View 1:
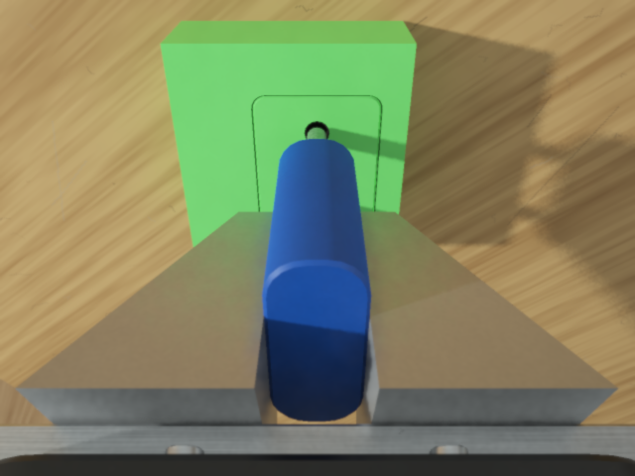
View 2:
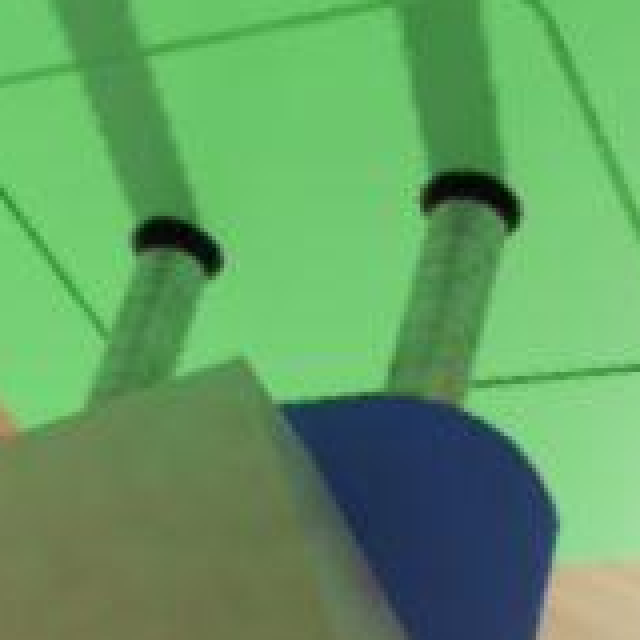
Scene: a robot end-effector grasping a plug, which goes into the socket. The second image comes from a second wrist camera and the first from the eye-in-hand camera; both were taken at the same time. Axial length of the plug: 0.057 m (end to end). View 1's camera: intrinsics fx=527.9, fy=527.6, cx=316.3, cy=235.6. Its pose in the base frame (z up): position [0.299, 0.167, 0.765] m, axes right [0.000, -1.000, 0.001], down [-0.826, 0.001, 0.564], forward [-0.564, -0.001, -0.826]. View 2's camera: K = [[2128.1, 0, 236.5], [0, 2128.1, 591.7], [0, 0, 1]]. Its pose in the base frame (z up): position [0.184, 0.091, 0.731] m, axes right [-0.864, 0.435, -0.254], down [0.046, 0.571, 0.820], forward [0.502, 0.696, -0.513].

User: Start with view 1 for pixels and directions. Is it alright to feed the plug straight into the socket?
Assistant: Yes. It's lined up and straight, so slide it straight in.
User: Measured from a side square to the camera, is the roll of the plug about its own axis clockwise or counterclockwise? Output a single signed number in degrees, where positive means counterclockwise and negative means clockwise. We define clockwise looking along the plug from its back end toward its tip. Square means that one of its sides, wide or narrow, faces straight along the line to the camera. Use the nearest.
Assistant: 0
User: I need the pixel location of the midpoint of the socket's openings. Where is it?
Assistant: [316, 169]
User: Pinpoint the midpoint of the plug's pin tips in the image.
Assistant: [316, 172]
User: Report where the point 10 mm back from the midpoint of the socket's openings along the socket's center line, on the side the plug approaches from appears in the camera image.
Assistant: [317, 190]
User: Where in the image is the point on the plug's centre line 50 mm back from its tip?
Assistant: [316, 318]
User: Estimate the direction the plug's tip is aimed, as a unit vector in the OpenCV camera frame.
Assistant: [0.00, -0.57, 0.82]
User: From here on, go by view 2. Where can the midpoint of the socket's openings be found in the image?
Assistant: [317, 230]
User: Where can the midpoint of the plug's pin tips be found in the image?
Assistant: [315, 245]
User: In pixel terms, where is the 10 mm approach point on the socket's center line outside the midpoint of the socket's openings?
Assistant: [275, 363]
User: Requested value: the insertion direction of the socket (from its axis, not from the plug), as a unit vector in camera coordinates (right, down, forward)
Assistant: [0.25, -0.82, 0.51]
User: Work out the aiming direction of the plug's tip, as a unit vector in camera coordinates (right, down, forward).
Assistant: [0.24, -0.82, 0.52]
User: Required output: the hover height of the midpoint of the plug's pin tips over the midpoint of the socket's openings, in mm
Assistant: 1.2 mm
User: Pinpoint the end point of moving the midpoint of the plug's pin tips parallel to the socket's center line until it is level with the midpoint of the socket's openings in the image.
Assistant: [320, 230]
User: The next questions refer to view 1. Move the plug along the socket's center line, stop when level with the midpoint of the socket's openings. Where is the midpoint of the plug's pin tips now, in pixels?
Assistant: [316, 170]
